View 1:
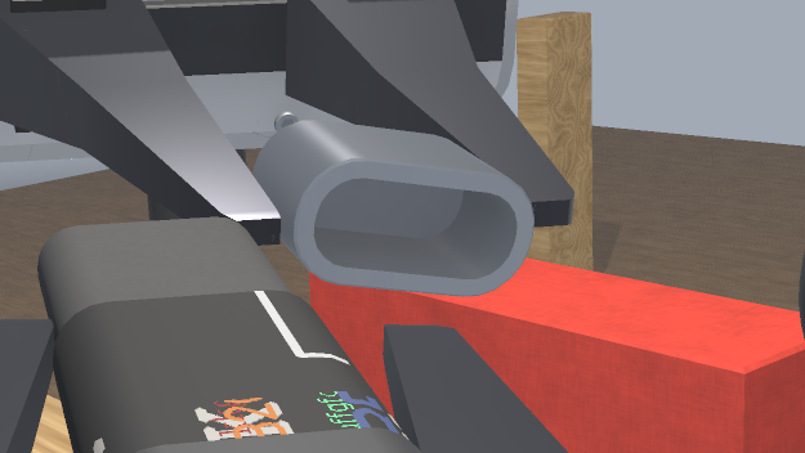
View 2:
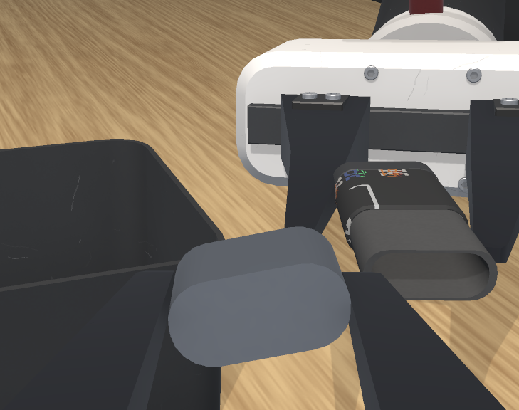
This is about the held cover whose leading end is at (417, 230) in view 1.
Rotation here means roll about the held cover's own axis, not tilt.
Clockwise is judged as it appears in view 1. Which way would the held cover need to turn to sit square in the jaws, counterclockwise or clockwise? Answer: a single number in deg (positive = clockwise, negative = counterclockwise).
-10.8
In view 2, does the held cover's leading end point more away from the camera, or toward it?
away
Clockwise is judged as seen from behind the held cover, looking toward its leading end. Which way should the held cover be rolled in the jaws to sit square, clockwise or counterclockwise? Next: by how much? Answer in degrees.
clockwise, 10.8°
